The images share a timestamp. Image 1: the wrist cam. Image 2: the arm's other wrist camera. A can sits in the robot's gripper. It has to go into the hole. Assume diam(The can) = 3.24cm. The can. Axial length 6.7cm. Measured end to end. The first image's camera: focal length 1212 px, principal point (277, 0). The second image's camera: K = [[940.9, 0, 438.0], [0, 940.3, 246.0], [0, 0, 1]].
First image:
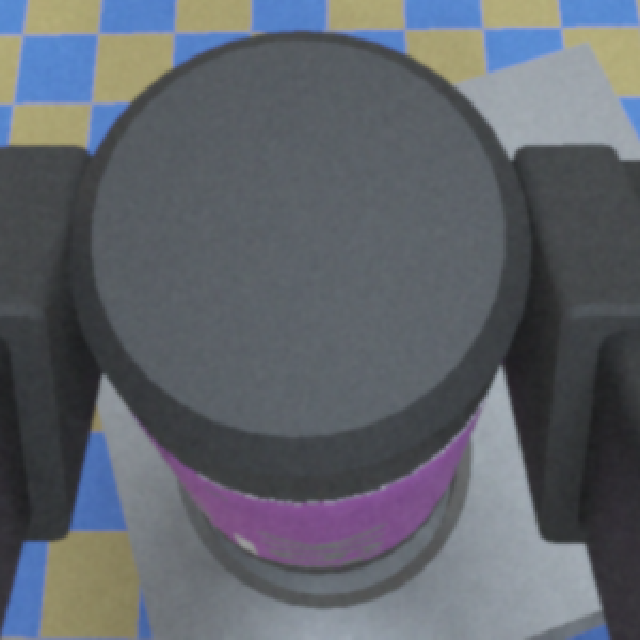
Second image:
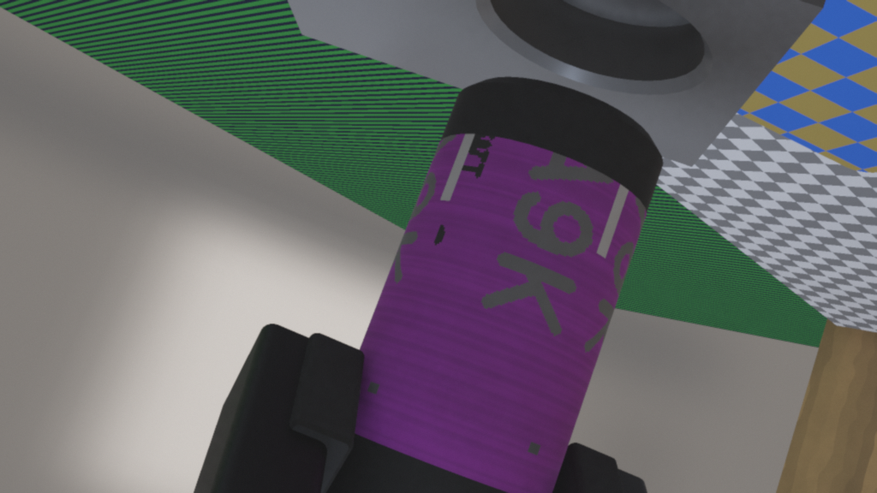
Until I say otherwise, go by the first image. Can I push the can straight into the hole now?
Yes. It's lined up and straight, so slide it straight in.
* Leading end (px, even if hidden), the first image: (317, 423)
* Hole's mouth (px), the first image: (322, 442)
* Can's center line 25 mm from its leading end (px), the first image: (312, 370)
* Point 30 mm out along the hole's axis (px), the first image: (317, 387)
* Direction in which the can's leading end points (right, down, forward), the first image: [0.05, 0.51, 0.86]
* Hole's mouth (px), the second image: (590, 36)
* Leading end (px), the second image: (562, 122)
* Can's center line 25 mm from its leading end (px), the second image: (506, 275)
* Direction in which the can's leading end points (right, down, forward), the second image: [0.35, -0.92, 0.17]
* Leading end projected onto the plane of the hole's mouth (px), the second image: (593, 36)
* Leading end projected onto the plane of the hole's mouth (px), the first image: (320, 447)
